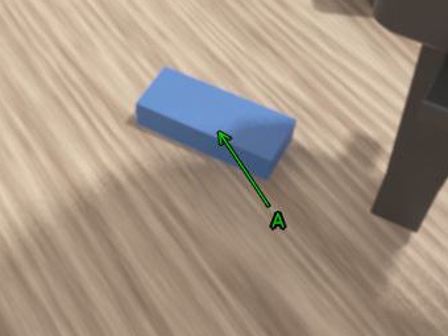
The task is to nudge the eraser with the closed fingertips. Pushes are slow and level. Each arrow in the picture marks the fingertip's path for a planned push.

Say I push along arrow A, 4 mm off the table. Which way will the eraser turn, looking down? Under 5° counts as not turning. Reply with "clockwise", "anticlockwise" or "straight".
anticlockwise
